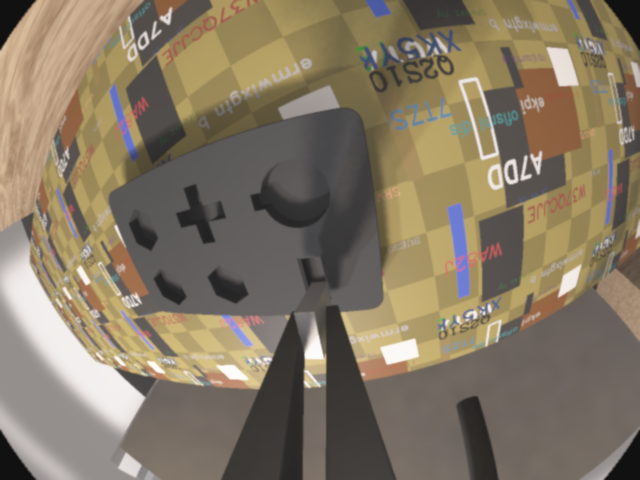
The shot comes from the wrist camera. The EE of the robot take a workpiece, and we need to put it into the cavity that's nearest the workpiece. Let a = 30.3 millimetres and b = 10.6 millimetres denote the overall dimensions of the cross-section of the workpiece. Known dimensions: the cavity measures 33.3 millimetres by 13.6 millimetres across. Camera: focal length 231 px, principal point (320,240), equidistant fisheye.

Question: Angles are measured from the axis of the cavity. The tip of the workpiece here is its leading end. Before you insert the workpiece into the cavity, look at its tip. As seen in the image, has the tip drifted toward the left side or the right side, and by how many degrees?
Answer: The right side, 6 degrees
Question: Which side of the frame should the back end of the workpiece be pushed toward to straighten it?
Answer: Right
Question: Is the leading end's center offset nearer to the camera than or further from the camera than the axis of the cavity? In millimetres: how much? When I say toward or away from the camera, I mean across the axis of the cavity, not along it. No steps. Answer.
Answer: 9 mm further
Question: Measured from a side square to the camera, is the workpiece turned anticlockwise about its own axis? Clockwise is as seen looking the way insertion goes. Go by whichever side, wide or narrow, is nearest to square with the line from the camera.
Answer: Yes
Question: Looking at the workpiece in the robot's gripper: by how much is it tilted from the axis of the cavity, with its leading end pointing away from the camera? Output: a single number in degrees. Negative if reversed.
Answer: 12
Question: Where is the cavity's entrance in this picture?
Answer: (315,279)
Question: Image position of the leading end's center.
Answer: (323,302)
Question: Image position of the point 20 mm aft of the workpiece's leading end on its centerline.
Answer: (317,317)
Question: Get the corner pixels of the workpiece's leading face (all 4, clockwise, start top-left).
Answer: (311,282), (327,281), (334,320), (319,321)
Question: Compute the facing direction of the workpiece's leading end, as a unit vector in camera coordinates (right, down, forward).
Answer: [0.19, -0.21, 0.96]
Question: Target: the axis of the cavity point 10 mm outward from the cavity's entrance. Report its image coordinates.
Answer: (313,288)
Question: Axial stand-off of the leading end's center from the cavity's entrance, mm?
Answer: 12 mm
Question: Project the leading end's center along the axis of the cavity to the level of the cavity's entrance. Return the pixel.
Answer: (325,291)
